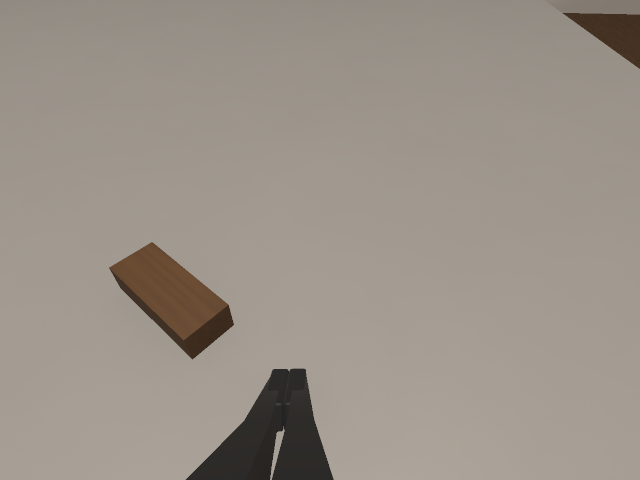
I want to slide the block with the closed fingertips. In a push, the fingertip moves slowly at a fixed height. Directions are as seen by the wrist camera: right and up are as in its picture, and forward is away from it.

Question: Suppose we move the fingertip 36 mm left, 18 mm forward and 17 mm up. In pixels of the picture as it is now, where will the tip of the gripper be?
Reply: (208, 323)

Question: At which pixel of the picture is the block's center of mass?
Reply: (170, 295)

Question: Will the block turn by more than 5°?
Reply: No

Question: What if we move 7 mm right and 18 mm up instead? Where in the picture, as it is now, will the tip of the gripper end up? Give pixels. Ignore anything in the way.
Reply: (307, 332)
